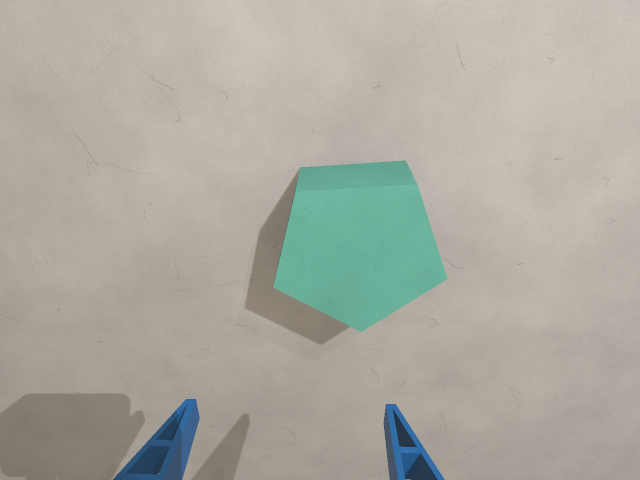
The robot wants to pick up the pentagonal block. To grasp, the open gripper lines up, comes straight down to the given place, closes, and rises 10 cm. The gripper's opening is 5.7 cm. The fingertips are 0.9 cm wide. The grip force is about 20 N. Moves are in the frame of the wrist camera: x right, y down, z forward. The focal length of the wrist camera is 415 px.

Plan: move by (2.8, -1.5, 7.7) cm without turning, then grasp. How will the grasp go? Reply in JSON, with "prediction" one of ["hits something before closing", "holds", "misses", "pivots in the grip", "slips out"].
{"prediction": "slips out"}
